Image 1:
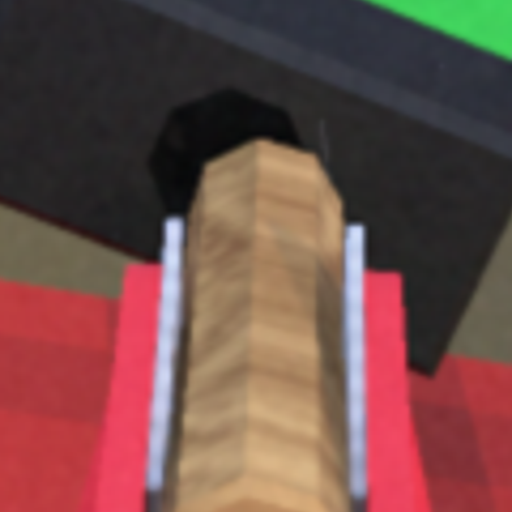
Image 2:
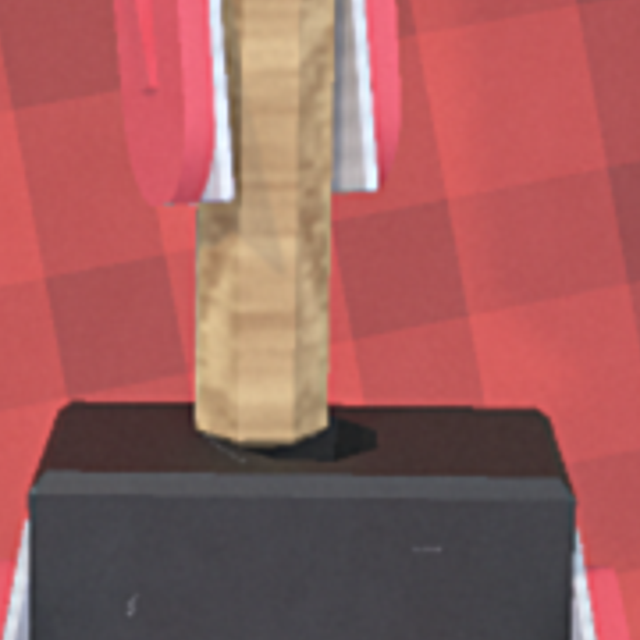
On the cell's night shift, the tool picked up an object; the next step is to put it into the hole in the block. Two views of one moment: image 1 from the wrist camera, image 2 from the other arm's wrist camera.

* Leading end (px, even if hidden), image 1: (265, 207)
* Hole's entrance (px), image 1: (228, 165)
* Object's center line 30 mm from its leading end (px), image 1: (257, 436)
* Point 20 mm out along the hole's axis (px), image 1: (219, 302)
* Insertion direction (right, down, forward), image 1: [0.00, -0.21, 0.98]
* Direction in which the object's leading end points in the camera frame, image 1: [0.00, -0.21, 0.98]
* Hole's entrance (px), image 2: (307, 437)
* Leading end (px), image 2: (260, 427)
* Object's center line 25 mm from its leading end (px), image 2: (264, 77)
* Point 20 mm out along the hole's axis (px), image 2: (311, 157)
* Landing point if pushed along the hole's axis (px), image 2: (260, 429)
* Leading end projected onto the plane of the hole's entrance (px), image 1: (265, 206)

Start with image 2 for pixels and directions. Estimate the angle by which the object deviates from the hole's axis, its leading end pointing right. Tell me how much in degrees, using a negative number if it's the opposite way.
0

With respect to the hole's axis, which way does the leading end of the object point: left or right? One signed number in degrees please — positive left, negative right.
0

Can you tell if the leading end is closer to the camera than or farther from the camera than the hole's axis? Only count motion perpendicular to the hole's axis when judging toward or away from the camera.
Farther

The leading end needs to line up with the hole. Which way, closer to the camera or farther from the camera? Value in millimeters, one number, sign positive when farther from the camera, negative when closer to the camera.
-1.7

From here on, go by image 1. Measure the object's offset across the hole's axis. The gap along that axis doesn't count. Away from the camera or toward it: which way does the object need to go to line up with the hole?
toward

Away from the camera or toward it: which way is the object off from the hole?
away
